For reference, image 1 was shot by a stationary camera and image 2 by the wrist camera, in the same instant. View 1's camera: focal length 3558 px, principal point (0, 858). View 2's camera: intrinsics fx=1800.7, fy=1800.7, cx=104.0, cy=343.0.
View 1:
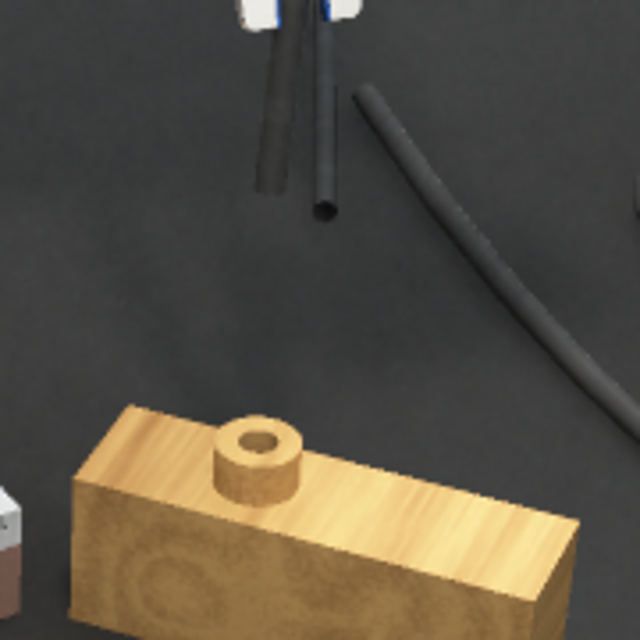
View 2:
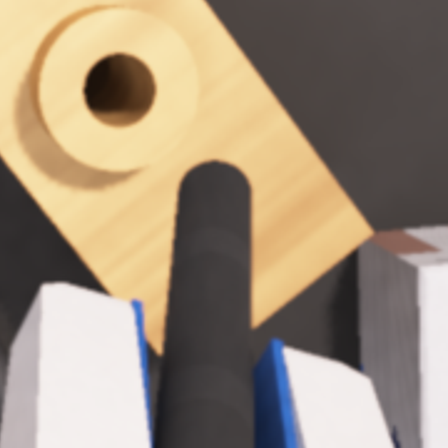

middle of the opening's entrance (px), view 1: (258, 441)
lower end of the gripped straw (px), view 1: (269, 192)
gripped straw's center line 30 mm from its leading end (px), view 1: (290, 17)
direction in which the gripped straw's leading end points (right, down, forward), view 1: [-0.09, 0.92, 0.38]
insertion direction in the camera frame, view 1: [-0.01, 0.75, 0.66]
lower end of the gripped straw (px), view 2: (214, 195)
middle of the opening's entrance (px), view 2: (119, 90)
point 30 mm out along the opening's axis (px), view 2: (178, 120)
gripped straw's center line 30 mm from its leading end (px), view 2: (205, 387)
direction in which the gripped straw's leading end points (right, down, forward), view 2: [0.07, -0.45, 0.89]
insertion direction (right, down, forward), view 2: [-0.16, -0.22, 0.96]
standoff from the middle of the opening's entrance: 49.7 mm
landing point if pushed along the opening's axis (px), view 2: (108, 125)
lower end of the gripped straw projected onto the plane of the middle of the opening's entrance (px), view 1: (254, 430)
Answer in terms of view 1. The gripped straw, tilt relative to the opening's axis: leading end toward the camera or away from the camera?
toward
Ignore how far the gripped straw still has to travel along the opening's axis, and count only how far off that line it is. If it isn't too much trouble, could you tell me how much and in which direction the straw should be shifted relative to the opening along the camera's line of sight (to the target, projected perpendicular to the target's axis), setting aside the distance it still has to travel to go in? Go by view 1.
3.6 mm toward the camera
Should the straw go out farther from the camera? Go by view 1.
No
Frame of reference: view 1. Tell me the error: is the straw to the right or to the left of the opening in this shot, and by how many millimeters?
To the left, 0.9 millimeters
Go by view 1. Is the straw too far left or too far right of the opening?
left
